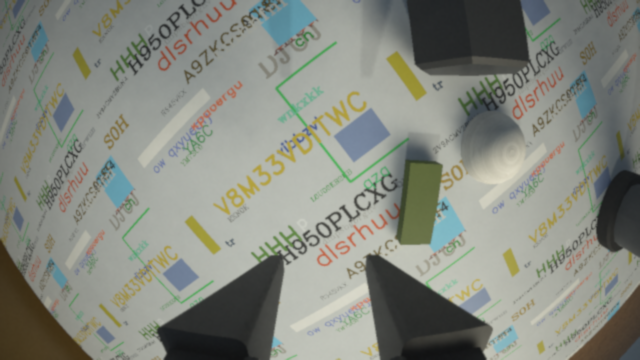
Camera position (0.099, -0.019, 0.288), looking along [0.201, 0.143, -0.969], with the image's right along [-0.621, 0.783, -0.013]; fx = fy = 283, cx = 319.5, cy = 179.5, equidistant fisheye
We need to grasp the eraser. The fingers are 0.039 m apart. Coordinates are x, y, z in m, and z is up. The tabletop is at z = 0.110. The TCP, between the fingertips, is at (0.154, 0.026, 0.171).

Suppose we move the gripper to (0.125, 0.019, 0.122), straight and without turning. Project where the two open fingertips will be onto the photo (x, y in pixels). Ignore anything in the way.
(313, 183) and (376, 182)

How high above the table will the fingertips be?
0.012 m

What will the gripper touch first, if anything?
Nothing

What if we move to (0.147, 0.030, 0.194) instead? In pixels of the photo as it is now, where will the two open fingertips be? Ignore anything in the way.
(295, 286) and (391, 284)

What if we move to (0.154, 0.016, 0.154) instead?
(273, 236) and (347, 236)

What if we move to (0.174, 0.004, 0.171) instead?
(226, 265) and (304, 268)

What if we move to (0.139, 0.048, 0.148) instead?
(338, 245) and (406, 243)

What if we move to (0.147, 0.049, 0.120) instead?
(329, 236) and (388, 234)

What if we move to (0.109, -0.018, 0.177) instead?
(260, 132) and (358, 130)

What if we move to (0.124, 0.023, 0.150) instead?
(318, 201) and (393, 200)

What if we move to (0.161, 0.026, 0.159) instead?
(279, 260) and (353, 260)
